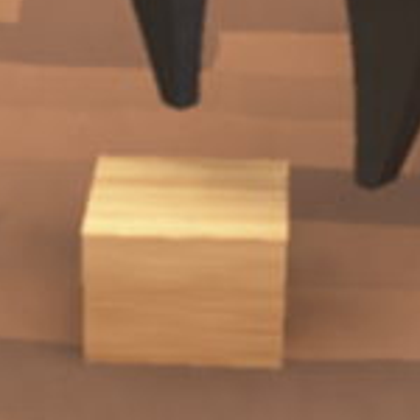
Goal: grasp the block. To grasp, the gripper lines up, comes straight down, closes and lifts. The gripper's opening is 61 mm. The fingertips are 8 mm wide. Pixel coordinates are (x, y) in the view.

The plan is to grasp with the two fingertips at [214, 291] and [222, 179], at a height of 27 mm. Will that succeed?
Yes
